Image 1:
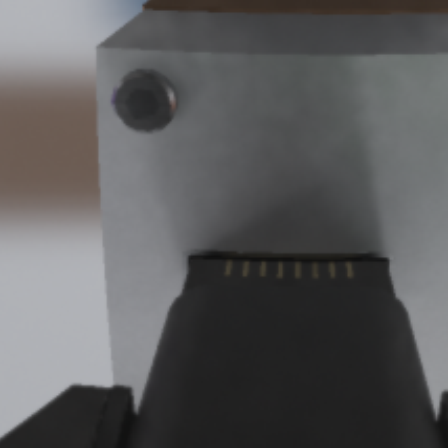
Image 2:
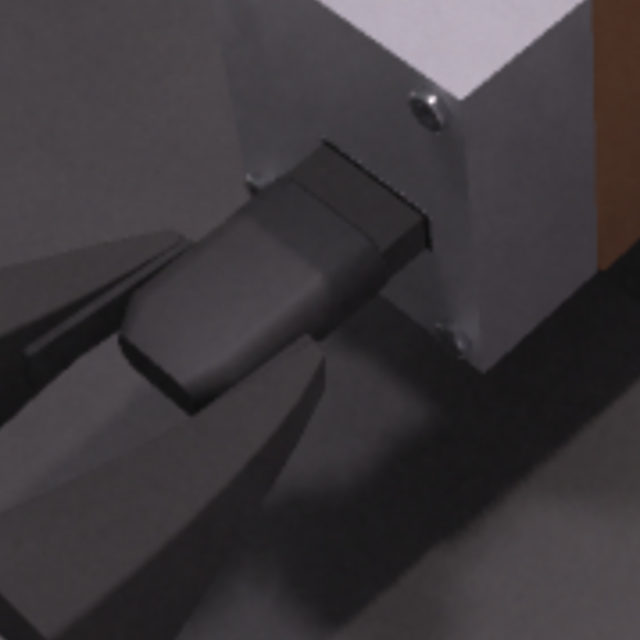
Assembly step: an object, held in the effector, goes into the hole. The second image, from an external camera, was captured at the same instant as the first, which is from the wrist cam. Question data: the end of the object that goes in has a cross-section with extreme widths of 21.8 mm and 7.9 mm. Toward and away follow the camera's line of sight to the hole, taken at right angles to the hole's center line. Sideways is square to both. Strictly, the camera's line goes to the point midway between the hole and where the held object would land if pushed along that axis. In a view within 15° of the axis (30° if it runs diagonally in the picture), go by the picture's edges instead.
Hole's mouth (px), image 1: [288, 289]
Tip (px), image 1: [288, 290]
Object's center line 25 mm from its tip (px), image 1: [286, 426]
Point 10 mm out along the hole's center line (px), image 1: [287, 335]
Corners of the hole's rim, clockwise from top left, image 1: [187, 253], [390, 256], [386, 319], [189, 316]
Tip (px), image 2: [375, 194]
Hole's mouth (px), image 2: [376, 194]
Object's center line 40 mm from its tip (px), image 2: [180, 356]
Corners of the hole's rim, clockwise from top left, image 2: [323, 138], [427, 215], [430, 250], [328, 173]
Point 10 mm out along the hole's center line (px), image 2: [329, 233]
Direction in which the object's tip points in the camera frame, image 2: [0.69, -0.55, 0.47]
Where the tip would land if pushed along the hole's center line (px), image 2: [376, 194]
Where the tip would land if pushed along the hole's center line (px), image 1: [288, 289]

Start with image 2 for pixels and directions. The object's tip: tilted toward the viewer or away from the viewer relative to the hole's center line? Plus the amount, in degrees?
0°

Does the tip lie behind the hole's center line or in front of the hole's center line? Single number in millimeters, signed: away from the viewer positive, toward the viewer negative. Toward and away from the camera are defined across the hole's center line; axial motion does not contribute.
0

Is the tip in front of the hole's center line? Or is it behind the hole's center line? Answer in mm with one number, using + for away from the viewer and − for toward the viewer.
0

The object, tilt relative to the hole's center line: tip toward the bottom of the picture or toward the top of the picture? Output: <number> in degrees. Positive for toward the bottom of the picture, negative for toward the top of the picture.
0

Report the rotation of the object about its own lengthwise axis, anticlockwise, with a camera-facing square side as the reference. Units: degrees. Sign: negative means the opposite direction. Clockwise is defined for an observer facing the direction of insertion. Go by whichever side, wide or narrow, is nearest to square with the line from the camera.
32
